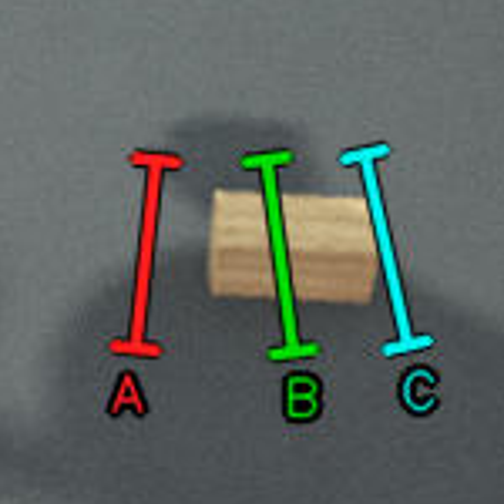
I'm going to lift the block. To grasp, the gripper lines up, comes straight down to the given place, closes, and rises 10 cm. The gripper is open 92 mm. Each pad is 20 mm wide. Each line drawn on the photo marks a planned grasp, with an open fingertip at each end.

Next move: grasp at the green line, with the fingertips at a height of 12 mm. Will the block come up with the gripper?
Yes.
